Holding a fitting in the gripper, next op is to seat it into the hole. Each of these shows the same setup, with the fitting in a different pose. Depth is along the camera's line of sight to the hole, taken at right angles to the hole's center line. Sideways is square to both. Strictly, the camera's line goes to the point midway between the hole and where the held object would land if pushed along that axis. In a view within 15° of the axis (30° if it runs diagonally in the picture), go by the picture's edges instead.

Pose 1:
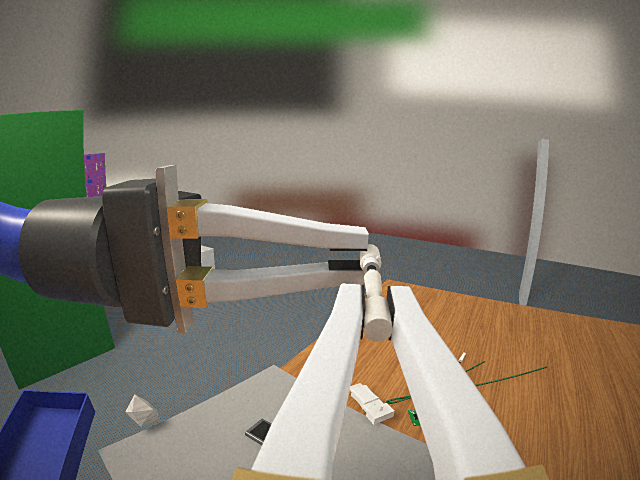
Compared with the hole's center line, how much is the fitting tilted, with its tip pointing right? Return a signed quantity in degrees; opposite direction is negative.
0
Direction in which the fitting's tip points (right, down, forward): [0.10, -0.30, 0.95]
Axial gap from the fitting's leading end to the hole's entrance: 4.1 mm

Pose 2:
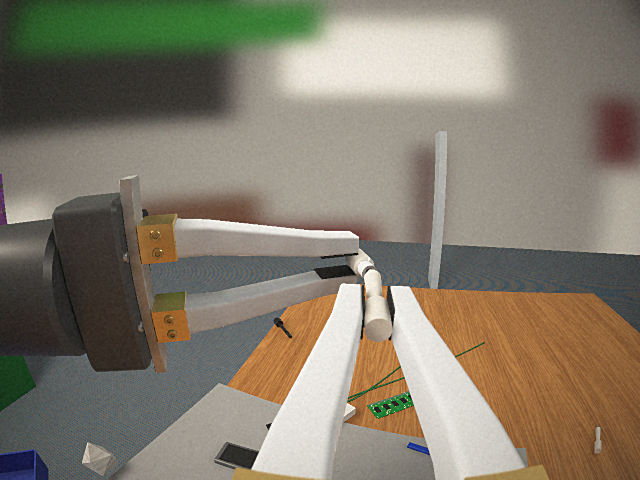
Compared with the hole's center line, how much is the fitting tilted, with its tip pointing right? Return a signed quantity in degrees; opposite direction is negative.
14
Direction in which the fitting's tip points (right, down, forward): [0.10, -0.30, 0.95]
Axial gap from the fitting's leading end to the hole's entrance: 2.5 mm
